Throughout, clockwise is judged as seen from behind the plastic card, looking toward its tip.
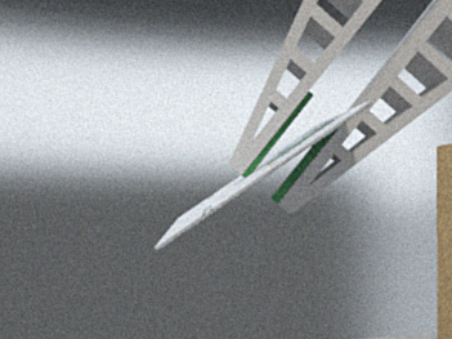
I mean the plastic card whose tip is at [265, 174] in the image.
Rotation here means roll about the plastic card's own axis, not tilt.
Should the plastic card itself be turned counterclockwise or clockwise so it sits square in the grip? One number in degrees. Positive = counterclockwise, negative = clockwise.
-17
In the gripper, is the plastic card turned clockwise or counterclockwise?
counterclockwise
